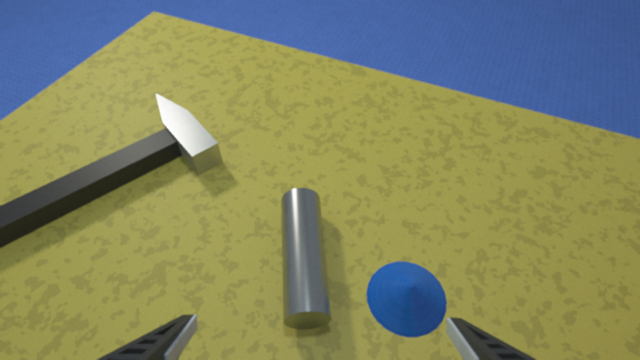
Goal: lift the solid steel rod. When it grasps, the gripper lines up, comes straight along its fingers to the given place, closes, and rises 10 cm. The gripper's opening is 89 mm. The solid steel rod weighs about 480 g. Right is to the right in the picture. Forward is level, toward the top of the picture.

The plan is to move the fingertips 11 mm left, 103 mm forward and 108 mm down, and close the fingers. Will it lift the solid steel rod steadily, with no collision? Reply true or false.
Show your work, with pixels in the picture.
Open fingertips: (243, 235) and (367, 236)
Their height above the table: 9 mm
Way in: clear.
The fingers overlap it by 32 mm from their tips.
Width at the pads: 29 mm
Once gripped, the pads press on it about 5° from head-on.
Weight: about 480 g
Center of mass: (303, 254)
The pads can hold that.
Answer: true

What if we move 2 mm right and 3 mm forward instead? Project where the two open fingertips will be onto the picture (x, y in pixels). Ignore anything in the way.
(203, 314) and (449, 317)

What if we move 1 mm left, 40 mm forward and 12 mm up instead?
(205, 211) and (430, 214)

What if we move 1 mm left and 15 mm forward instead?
(201, 284) and (435, 286)

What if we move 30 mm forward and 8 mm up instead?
(207, 238) and (435, 241)

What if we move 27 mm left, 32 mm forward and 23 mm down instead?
(162, 270) and (359, 272)

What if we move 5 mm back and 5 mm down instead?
(197, 341) and (446, 345)

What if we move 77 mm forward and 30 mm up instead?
(215, 113) and (427, 115)
